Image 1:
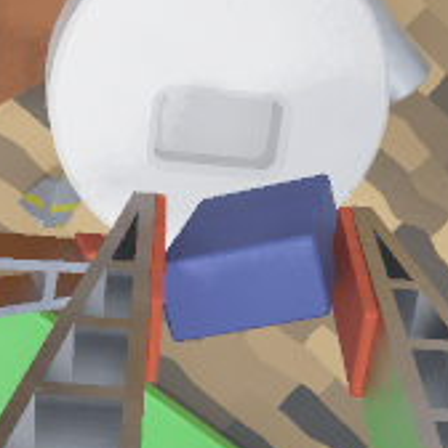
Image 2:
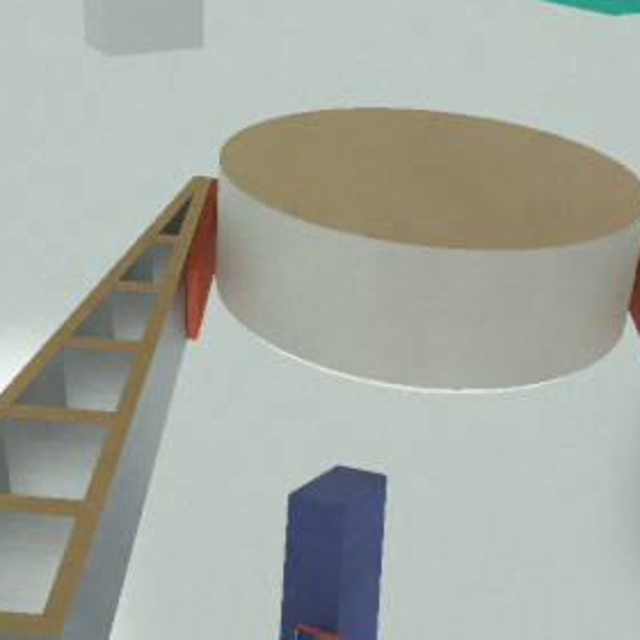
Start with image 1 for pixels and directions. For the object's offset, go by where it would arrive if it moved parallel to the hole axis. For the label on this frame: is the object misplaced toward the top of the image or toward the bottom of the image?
Bottom
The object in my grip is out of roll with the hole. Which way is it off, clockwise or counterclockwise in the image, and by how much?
Counterclockwise, by 22°.
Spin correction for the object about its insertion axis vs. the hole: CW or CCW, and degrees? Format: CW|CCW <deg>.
CW 22
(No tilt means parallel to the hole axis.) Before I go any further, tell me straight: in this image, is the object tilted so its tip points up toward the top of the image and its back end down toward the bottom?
No
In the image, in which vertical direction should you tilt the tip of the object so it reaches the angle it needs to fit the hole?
Up
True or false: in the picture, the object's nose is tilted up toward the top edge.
False
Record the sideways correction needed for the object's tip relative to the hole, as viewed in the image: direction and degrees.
Left, 19°
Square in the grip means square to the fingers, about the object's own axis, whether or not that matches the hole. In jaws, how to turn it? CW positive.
+19°
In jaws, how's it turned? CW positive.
-19°
